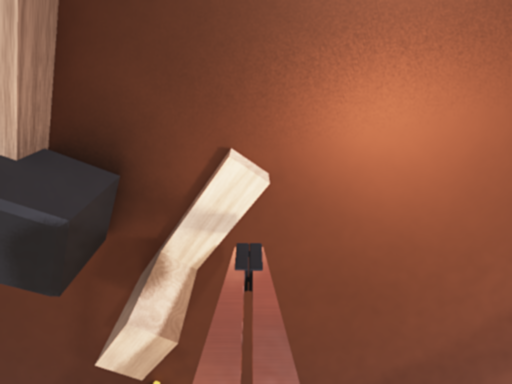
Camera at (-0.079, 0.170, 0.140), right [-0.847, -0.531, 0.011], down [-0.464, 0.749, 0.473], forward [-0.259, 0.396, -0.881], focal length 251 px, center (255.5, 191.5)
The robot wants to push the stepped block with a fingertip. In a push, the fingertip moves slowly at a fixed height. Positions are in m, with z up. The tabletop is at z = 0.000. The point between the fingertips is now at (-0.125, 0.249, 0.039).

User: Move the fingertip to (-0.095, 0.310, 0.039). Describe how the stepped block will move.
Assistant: It slides along with almost no turn.
